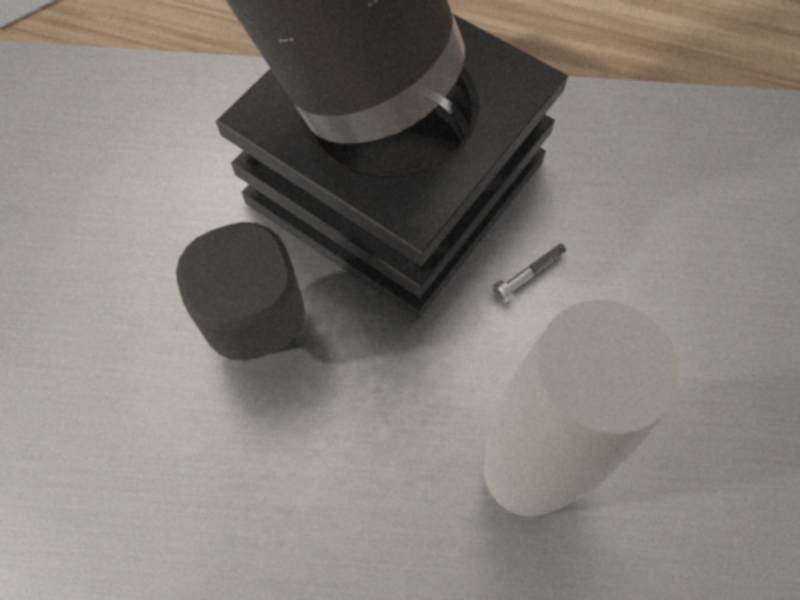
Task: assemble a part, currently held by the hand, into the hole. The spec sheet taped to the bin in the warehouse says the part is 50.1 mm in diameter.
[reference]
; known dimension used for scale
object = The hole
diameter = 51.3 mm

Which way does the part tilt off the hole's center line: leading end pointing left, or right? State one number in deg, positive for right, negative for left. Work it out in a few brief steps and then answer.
Leading end at (383, 82)
20 mm back along its center line: (354, 26)
If it were straight, that would be at (382, 30)
The difference has a component of 27.6 px left
At about 3.77 px/mm, that's 27.6 / 3.77 = 7.3 mm
Its tail end leans asin(7.3 / 20) = 21° that way, so its leading end points right
Answer: 21
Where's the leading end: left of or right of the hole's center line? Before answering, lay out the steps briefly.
Leading end at (383, 82), hole at (390, 103)
Gap along the axis ≈ 15.2 mm
Pushed straight in, it lands at (385, 116)
Its miss has a component of 5.5 px left
Scale that way ≈ 3.25 px/mm
Offset = 5.5 / 3.25 = 1.7 mm
Answer: Left
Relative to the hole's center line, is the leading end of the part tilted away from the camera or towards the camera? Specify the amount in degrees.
Towards, 11°
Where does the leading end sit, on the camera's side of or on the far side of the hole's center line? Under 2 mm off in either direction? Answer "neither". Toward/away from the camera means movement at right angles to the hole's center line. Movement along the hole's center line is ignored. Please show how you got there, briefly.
Leading end at (383, 82), hole at (390, 103)
Gap along the axis ≈ 15.2 mm
Pushed straight in, it lands at (385, 116)
Its miss has a component of 13.0 px towards the camera
Scale that way ≈ 2.6 px/mm
Offset = 13.0 / 2.6 = 5.0 mm
Answer: Camera's side
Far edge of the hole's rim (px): (388, 40)
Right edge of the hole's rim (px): (472, 101)
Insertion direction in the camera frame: [0.00, 0.42, 0.91]
